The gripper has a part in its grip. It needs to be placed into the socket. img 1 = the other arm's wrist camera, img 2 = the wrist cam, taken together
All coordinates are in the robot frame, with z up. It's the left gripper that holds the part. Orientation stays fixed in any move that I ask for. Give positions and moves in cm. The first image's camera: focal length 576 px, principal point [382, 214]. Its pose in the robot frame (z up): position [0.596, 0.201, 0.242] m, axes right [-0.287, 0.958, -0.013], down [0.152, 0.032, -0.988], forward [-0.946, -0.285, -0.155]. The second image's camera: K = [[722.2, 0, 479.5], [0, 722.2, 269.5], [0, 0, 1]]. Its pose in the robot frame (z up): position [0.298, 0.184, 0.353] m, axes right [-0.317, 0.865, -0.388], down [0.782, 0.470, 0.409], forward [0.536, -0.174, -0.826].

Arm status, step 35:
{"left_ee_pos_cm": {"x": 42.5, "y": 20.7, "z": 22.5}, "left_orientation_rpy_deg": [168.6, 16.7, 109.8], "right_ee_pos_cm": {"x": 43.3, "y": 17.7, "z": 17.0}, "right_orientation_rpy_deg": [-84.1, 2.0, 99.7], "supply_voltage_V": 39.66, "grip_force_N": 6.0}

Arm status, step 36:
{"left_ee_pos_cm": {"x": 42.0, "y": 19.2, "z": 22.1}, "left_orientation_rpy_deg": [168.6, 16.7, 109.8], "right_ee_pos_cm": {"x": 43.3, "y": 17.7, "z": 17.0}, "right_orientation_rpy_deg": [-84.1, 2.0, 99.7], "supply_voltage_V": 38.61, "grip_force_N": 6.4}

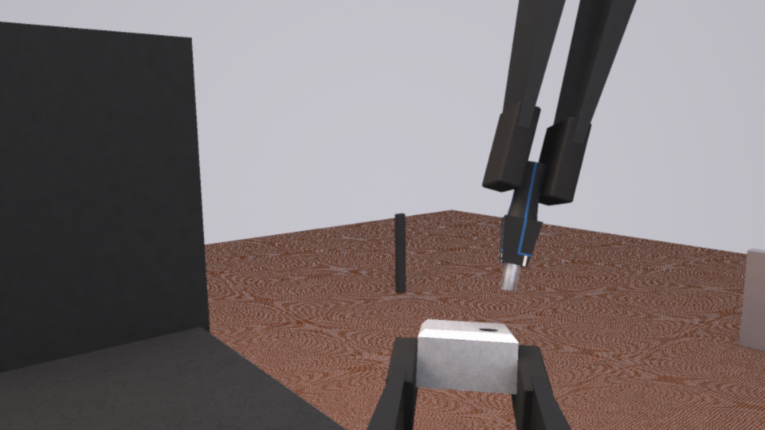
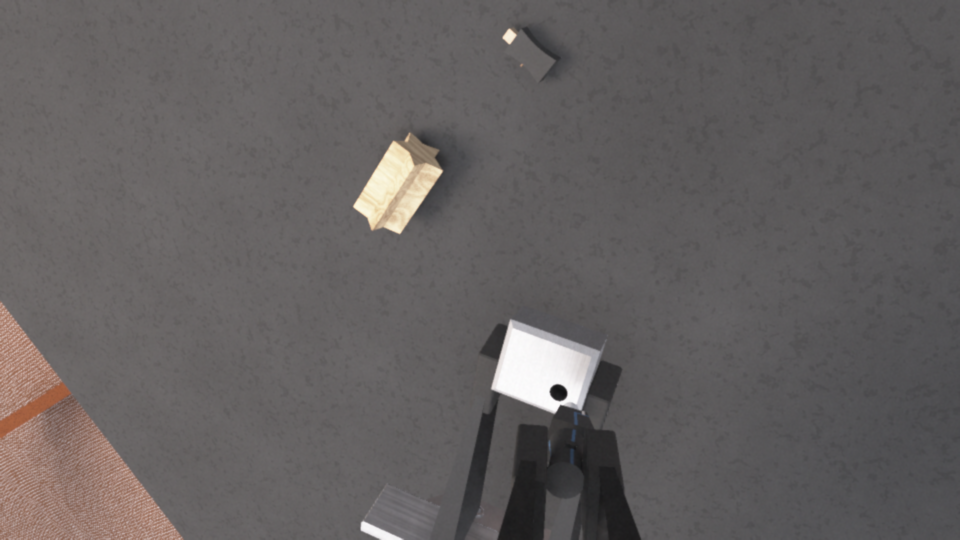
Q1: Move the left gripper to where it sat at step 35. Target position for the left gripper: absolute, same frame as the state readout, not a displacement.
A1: {"x": 42.5, "y": 20.7, "z": 22.5}
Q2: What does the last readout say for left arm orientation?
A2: [168.6, 16.7, 109.8]
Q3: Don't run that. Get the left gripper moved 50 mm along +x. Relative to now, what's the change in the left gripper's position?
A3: {"x": 5.0, "y": 0.0, "z": 0.0}
